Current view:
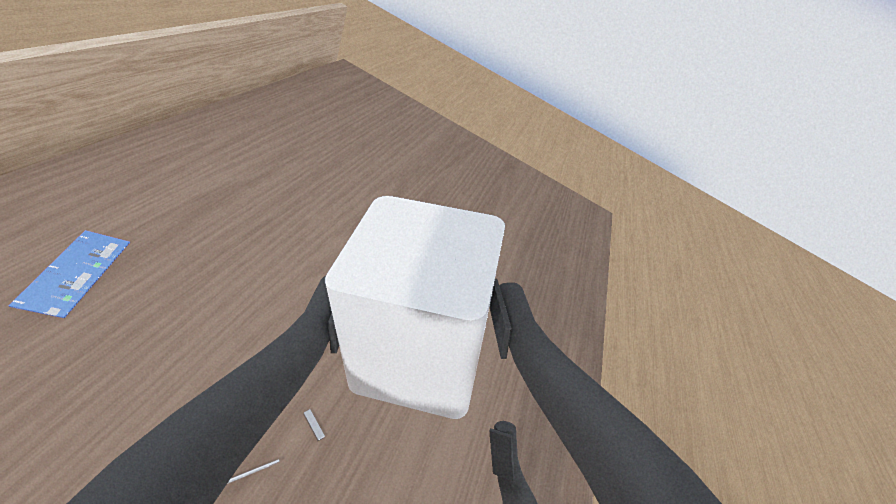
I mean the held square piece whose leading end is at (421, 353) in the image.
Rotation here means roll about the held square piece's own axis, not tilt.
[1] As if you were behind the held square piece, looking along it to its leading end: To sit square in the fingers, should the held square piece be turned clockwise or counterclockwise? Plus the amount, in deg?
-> 13.9° counterclockwise
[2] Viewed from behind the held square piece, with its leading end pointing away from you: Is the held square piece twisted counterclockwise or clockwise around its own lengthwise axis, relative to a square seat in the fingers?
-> clockwise
